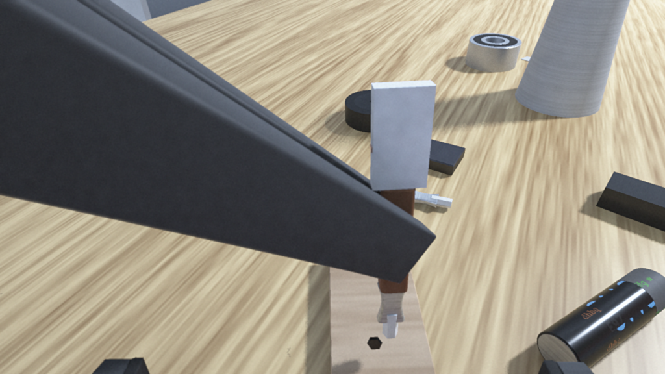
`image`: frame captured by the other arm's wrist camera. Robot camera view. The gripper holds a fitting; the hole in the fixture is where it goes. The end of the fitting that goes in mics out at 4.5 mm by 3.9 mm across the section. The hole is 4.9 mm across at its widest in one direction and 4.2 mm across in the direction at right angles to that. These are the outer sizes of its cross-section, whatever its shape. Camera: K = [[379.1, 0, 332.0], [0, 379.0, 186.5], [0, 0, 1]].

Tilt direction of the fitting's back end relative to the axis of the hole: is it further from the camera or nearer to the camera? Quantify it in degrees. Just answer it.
8.2° further

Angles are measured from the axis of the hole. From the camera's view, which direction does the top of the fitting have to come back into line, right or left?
Right

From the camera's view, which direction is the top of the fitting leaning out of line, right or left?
Left

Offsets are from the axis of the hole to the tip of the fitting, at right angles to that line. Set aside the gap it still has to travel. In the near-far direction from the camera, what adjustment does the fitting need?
Move it farther from the camera.

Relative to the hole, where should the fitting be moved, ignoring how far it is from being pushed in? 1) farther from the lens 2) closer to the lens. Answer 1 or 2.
1

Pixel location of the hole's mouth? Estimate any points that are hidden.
(374, 343)

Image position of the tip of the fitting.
(389, 333)

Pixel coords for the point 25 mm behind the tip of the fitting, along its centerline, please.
(393, 267)

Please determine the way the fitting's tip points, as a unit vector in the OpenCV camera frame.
[0.04, 0.87, 0.49]

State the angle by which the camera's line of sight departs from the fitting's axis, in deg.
39.9

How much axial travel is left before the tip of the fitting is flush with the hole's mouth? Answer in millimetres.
9.8 mm

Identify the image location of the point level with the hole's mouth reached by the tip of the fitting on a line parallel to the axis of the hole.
(388, 350)
